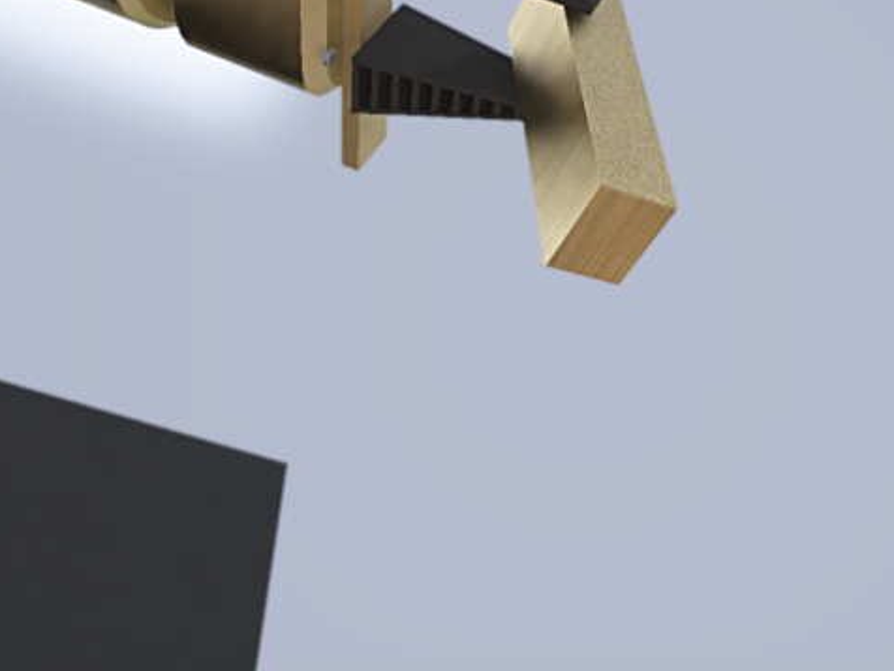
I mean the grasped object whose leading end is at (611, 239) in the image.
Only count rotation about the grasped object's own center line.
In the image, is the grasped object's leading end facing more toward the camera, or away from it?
toward
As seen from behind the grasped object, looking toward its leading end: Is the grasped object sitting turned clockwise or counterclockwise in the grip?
counterclockwise
